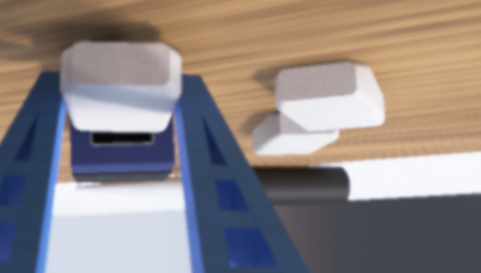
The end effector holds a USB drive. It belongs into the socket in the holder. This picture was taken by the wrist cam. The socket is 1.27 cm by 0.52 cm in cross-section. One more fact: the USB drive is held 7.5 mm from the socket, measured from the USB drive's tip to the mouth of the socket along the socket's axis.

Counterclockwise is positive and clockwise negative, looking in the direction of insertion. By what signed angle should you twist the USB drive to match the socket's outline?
+3°
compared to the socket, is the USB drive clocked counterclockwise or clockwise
clockwise
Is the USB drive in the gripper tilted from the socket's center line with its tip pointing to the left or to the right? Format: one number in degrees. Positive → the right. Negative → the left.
0
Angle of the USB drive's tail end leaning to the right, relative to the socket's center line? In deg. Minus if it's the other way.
0
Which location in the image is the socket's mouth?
(121, 130)
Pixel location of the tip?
(119, 121)
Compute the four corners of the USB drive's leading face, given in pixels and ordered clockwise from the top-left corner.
(89, 109), (149, 110), (149, 132), (89, 131)
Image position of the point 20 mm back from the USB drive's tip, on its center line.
(120, 102)
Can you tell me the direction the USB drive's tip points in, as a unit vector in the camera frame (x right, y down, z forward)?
[0.00, 0.17, 0.99]
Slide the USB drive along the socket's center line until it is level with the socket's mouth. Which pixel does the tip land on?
(119, 126)
